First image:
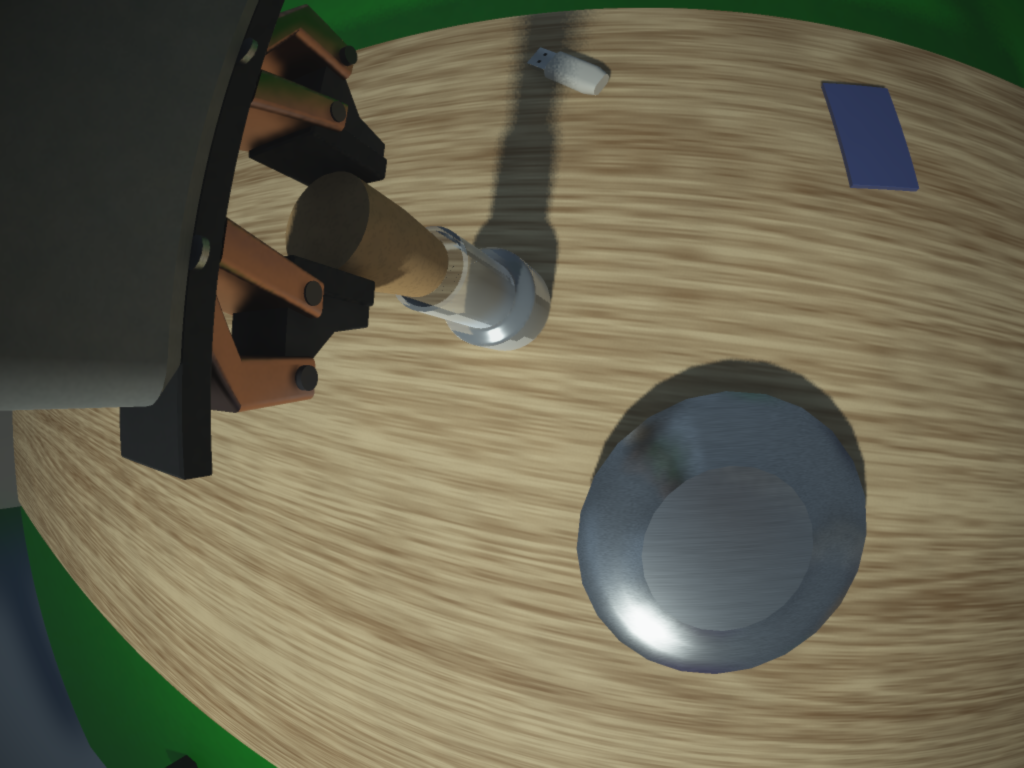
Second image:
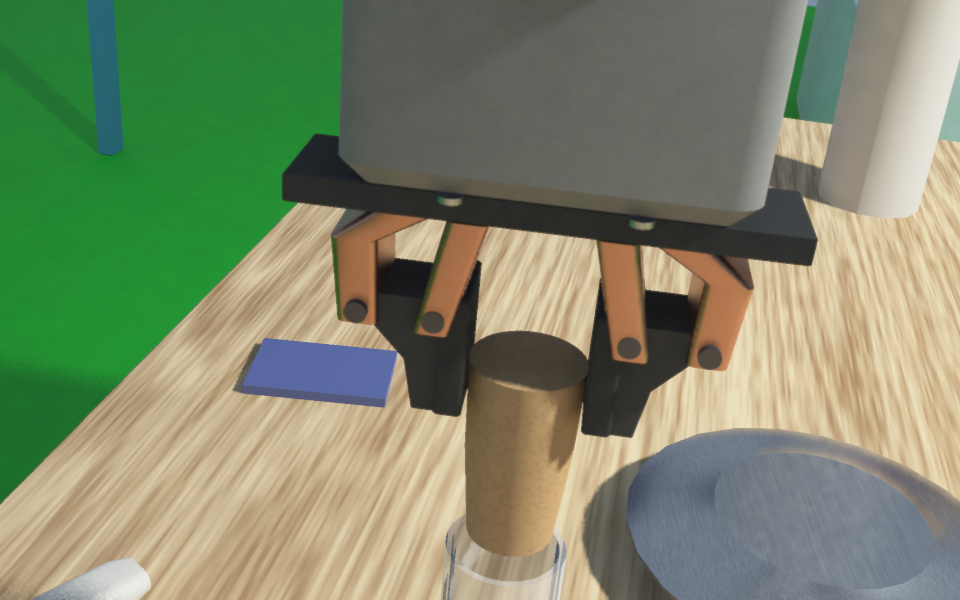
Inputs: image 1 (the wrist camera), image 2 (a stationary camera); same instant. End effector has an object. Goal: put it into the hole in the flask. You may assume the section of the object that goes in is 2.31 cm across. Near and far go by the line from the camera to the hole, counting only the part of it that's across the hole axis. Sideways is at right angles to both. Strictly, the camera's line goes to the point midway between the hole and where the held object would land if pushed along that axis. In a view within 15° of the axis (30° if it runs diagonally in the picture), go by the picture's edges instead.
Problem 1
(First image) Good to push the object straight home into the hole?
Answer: Yes. It's lined up and straight, so slide it straight in.
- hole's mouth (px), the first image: [427, 268]
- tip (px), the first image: [419, 265]
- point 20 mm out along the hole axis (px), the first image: [391, 251]
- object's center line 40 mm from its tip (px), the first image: [332, 226]
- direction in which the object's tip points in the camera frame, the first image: [0.31, 0.00, 0.95]
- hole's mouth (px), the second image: [506, 544]
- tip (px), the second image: [509, 527]
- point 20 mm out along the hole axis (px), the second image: [514, 471]
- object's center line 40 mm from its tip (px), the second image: [527, 372]
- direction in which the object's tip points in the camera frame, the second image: [-0.08, 0.89, 0.45]
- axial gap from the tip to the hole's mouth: 5 mm
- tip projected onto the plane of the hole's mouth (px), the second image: [507, 545]
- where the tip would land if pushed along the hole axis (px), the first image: [427, 269]
